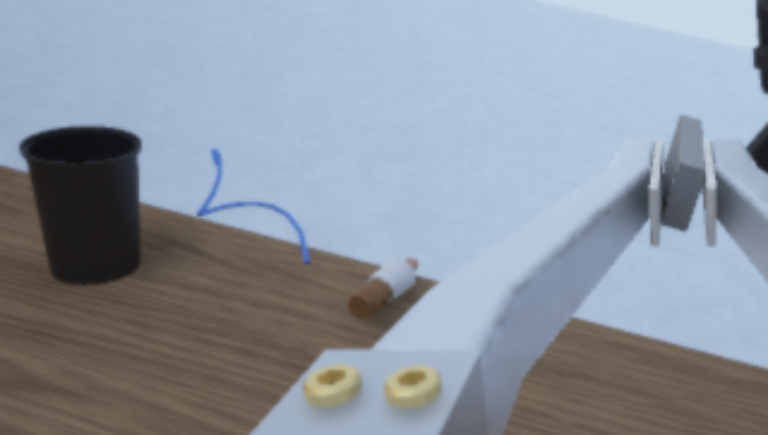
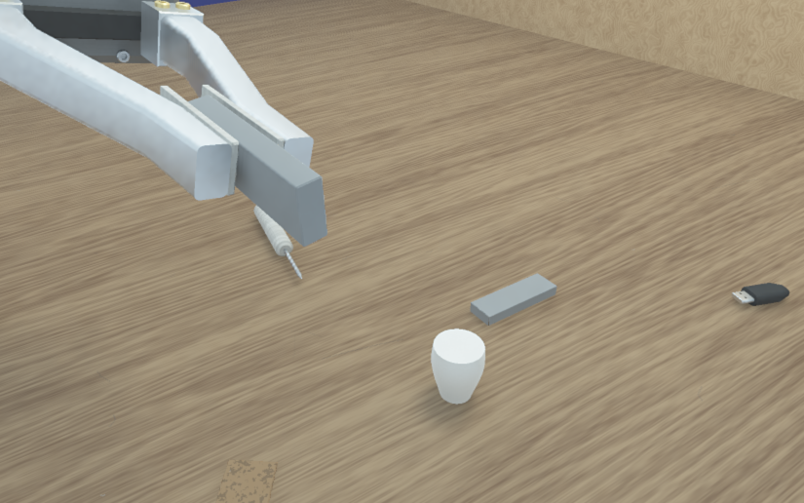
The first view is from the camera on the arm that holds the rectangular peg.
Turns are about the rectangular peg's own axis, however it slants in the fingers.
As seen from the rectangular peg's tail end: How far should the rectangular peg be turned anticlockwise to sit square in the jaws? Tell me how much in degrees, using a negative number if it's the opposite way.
17

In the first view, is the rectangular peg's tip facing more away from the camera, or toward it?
Away

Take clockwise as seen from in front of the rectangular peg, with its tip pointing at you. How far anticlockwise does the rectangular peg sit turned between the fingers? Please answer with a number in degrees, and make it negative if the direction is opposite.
17
